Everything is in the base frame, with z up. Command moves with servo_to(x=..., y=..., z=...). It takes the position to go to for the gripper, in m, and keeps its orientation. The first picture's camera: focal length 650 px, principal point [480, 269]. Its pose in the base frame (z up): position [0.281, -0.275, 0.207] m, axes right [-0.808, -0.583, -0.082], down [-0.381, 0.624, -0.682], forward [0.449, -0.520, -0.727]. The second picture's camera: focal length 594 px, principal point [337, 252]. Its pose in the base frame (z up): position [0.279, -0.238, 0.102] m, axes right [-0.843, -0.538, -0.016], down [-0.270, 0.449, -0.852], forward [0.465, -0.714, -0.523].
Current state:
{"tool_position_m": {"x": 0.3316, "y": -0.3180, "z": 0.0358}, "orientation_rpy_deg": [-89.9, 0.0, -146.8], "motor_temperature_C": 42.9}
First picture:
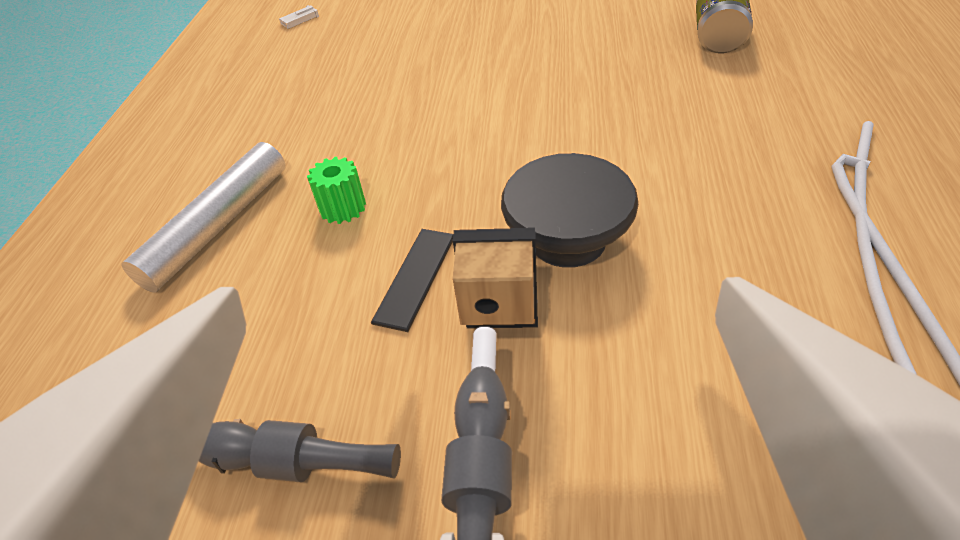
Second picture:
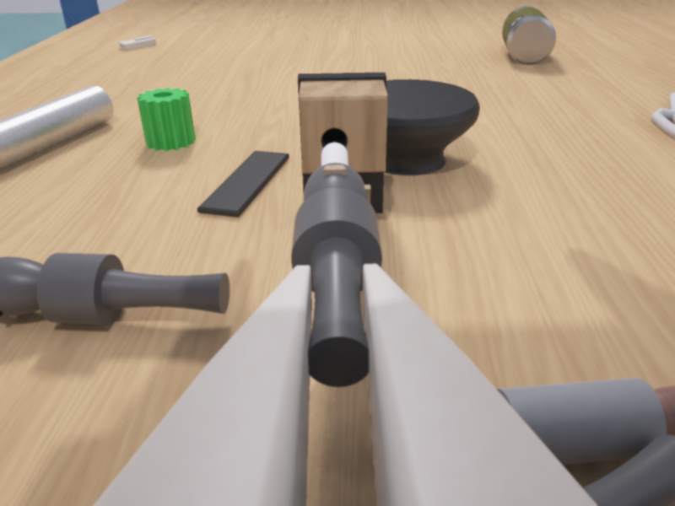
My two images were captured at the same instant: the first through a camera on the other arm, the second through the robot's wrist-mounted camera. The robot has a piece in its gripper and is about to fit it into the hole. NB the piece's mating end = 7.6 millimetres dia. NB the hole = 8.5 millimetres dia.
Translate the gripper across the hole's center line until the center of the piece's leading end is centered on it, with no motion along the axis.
servo_to(x=0.3316, y=-0.3180, z=0.0356)
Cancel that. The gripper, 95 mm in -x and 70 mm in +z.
servo_to(x=0.2366, y=-0.3180, z=0.1058)
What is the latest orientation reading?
[-89.9, 0.0, -146.8]
